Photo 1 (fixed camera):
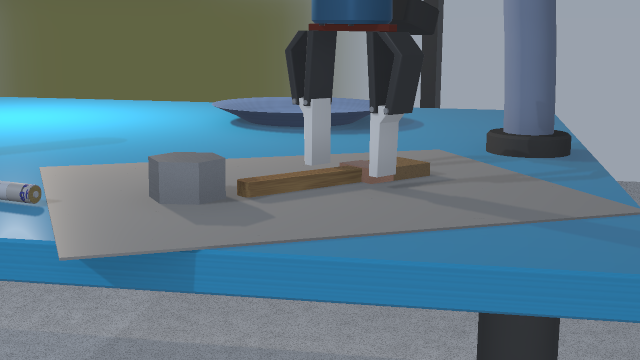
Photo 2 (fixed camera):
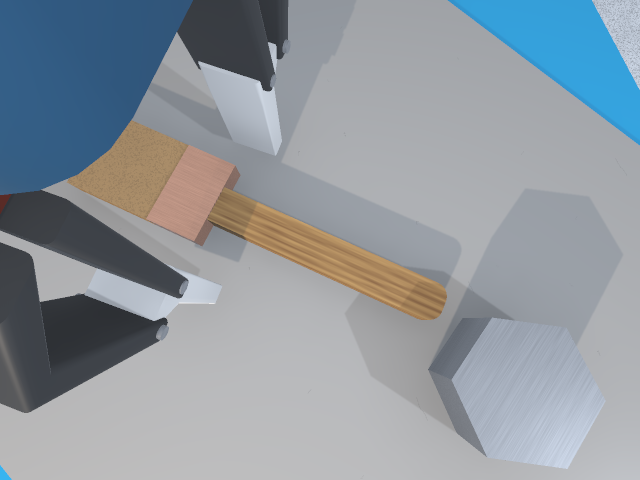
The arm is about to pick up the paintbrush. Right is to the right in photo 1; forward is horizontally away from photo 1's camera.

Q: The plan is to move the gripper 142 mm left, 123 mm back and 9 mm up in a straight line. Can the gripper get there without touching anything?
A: No.
